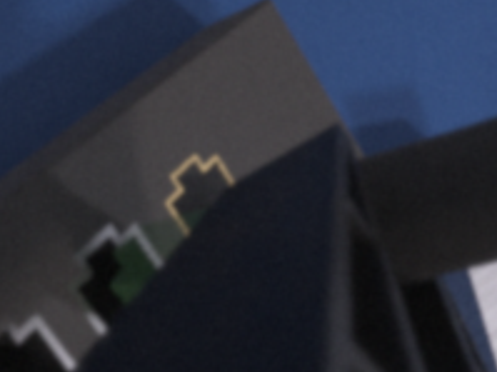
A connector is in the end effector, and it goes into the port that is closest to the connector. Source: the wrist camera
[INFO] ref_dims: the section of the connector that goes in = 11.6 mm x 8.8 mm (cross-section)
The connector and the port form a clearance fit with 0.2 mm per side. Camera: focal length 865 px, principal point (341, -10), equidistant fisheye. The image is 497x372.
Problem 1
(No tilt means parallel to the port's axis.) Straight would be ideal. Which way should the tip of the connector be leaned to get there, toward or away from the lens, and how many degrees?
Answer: Away from the lens, 8.0°

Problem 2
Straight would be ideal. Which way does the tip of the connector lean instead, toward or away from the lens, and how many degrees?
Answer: Toward the lens, 8.0°

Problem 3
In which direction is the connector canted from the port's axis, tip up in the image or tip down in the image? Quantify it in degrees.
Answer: down, 0.3°

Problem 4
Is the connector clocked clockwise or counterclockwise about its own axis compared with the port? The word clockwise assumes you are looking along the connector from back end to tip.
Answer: counterclockwise

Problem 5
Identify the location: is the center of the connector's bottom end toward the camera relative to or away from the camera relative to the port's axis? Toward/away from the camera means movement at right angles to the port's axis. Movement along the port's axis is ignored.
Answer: away

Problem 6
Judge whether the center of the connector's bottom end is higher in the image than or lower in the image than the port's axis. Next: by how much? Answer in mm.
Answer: higher, 1 mm
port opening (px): (121, 283)
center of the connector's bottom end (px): (146, 273)
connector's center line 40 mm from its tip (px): (433, 206)
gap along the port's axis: 4 mm
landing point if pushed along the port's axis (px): (128, 277)
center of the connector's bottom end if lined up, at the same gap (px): (140, 279)
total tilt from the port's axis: 8.0°
